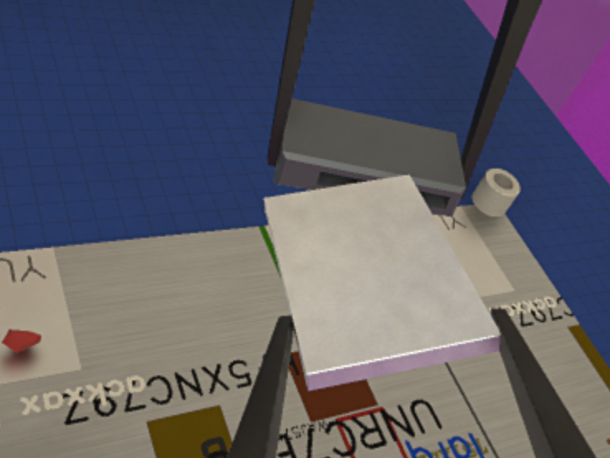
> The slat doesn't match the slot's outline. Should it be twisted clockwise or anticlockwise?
clockwise
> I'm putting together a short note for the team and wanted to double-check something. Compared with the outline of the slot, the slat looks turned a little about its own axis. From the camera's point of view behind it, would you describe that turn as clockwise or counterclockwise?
Counterclockwise
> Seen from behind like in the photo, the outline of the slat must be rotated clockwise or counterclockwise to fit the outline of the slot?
clockwise
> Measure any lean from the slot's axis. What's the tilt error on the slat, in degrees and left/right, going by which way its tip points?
12° left
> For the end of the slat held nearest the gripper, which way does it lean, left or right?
right
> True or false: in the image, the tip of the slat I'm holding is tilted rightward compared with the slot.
False
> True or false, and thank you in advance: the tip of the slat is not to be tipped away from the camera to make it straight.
True
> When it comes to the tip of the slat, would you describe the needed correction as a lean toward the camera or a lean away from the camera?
Toward
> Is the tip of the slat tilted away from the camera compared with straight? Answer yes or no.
yes
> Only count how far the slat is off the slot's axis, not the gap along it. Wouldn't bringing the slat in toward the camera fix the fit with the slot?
No
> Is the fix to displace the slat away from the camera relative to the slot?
Yes
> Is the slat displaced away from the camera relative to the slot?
No
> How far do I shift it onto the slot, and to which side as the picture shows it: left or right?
13.8 mm to the right
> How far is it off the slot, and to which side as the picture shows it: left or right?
13.8 mm to the left
